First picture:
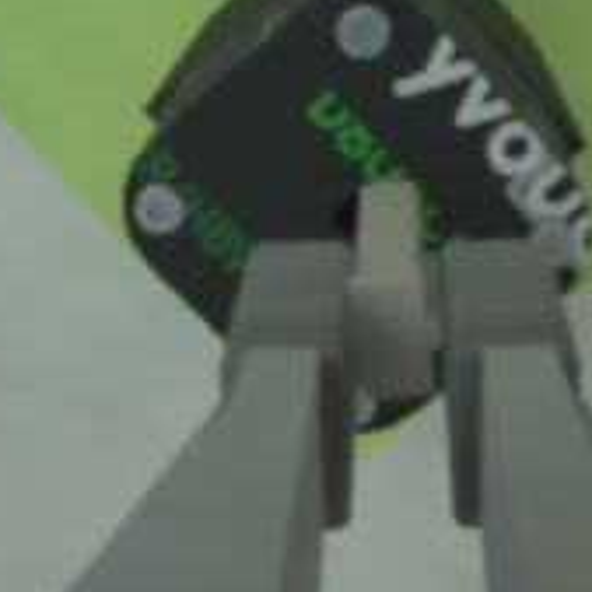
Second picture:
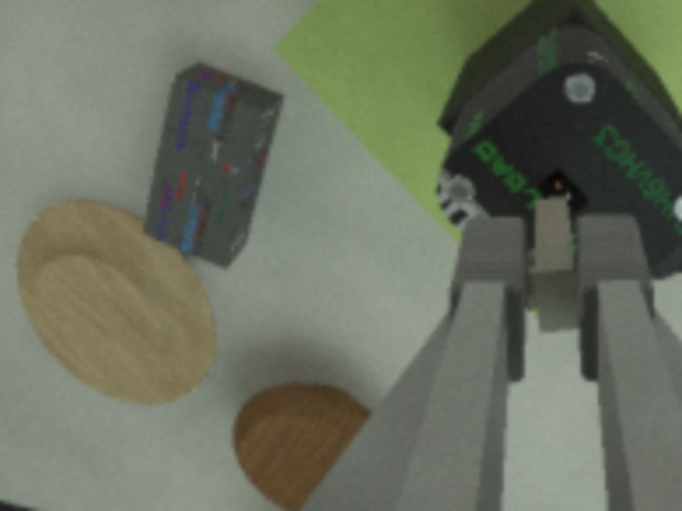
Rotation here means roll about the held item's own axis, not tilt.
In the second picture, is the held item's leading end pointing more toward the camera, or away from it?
Away
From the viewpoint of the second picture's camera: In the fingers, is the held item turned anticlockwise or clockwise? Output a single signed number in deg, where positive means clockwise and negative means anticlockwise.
-7
